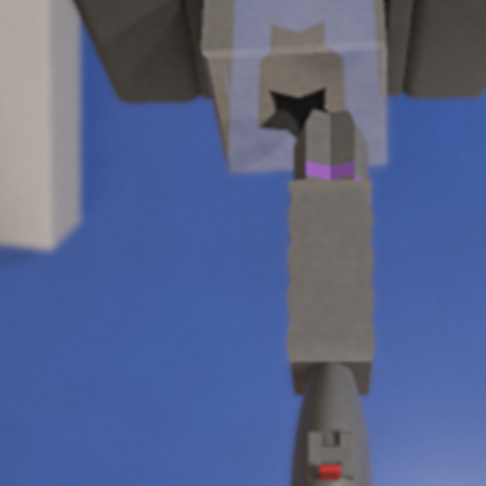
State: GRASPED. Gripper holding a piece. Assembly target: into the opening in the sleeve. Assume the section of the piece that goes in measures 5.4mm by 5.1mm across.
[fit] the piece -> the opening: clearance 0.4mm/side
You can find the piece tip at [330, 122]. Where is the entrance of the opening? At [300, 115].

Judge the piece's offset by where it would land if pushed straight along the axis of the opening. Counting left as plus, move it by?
2 mm
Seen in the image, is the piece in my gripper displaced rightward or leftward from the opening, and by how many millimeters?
Rightward, 2 mm
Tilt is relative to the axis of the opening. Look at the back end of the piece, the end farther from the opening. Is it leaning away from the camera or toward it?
Away
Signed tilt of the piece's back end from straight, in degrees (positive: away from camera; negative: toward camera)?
+10.8°
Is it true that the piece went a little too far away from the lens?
No
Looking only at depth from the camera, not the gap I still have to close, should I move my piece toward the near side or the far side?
Toward the far side.
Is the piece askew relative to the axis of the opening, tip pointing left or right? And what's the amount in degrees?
Right, 1.3°
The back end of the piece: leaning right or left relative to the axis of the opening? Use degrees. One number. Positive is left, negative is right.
1.3
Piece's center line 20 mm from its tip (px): [331, 388]
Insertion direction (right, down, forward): [-0.02, -0.85, 0.53]
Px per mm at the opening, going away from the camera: 9.1
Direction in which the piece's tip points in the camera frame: [0.00, -0.93, 0.36]
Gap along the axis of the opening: 3 mm
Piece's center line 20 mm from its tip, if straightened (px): [338, 365]
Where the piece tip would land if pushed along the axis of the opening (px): [329, 91]
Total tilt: 10.9°
